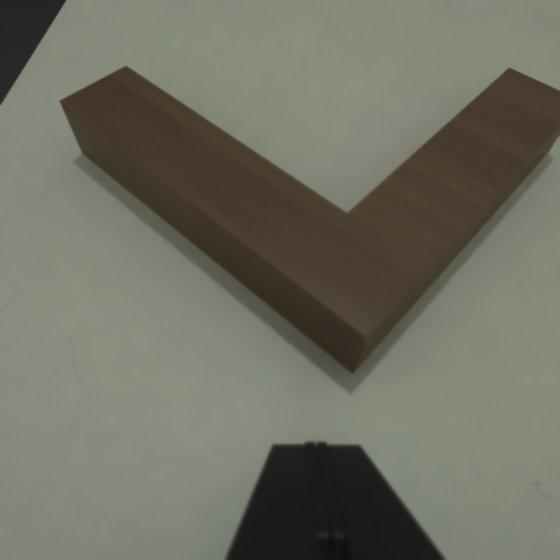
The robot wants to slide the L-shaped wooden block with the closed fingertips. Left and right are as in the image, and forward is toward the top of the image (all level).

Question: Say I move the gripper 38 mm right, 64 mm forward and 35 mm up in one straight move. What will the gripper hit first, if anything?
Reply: The L-shaped wooden block
